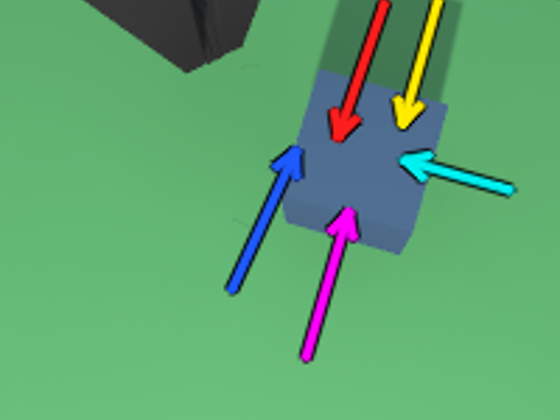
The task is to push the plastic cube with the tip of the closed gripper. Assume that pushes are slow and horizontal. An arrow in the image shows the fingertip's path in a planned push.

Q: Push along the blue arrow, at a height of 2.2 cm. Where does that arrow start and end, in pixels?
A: From (232, 289) to (295, 151)

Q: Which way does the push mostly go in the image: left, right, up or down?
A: up

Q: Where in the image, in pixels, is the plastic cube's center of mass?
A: (361, 167)

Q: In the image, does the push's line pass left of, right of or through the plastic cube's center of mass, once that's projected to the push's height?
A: Left of it

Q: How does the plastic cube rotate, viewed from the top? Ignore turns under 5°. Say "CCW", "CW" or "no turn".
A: CW
